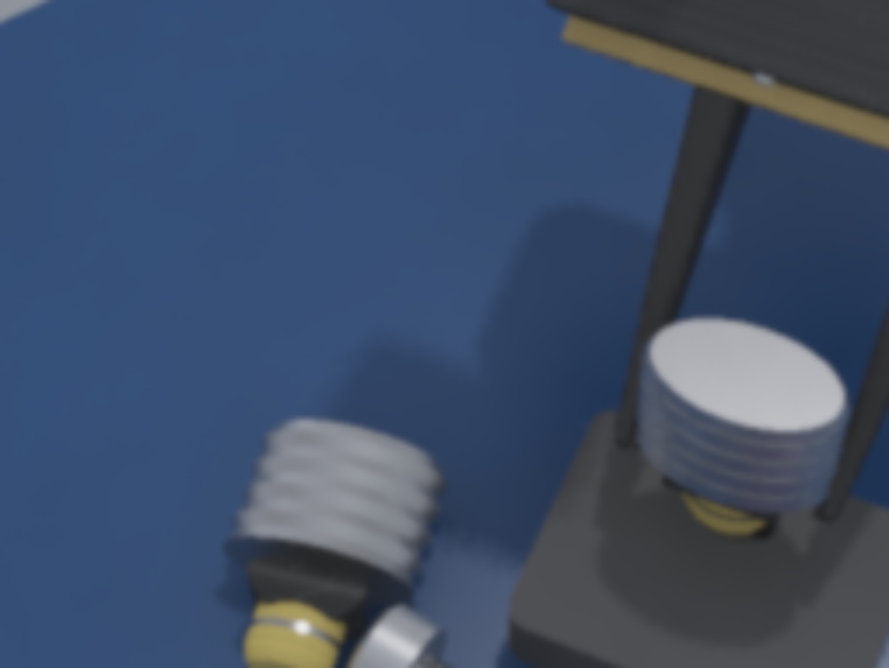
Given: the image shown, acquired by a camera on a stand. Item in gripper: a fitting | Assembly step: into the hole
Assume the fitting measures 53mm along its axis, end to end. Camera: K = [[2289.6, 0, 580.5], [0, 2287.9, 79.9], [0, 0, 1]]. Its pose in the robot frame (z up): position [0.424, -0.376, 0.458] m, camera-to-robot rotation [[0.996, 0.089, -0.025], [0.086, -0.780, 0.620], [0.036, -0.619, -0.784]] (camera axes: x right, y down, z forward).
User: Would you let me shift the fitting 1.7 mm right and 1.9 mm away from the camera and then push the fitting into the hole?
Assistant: Not yet. Tilt the fitting's rear end 2° towards the camera, pivoting on its tip. Then make that move, and slide it straight in.
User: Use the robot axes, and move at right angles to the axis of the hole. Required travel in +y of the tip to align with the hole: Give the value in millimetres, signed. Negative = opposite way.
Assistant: 1.7
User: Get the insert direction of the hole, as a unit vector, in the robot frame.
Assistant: [0.00, 0.00, -1.00]
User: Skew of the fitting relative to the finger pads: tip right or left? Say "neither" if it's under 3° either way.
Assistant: neither
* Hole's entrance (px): x=734, y=511
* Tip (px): x=726, y=510
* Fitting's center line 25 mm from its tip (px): x=735, y=448
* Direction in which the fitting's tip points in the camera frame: [-0.03, 0.65, 0.76]
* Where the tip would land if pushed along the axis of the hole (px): x=724, y=517
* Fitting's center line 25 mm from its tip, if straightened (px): x=736, y=453
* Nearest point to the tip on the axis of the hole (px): x=735, y=504
